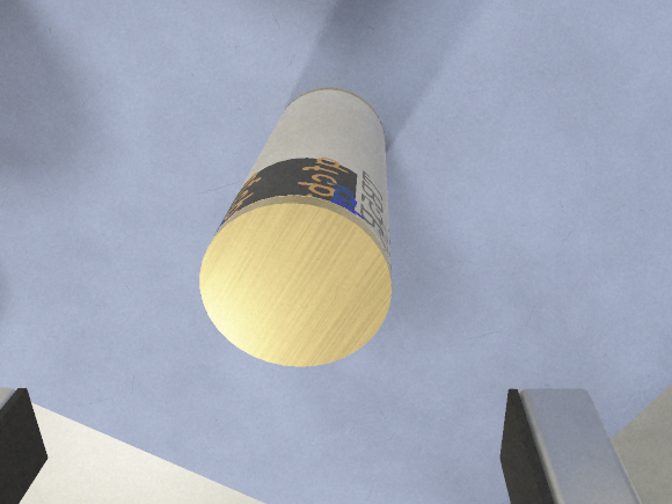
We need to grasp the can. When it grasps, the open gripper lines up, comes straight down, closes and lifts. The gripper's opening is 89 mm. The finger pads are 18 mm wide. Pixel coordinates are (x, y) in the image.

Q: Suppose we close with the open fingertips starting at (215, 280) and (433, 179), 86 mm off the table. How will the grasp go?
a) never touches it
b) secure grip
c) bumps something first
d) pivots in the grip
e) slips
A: b
